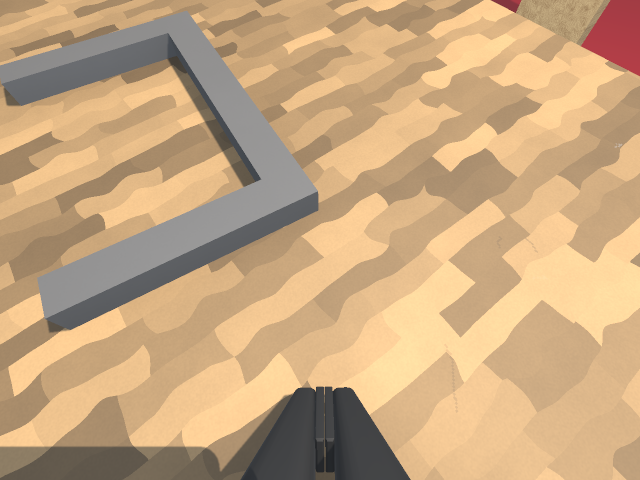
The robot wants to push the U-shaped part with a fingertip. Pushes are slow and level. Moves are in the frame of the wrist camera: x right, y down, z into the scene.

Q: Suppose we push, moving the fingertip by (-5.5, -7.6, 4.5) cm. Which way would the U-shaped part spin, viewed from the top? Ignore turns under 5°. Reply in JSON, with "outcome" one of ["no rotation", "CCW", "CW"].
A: {"outcome": "no rotation"}

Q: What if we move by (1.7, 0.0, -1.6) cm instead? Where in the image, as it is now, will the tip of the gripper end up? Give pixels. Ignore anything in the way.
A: (392, 430)

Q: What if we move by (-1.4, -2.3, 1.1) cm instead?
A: (280, 316)
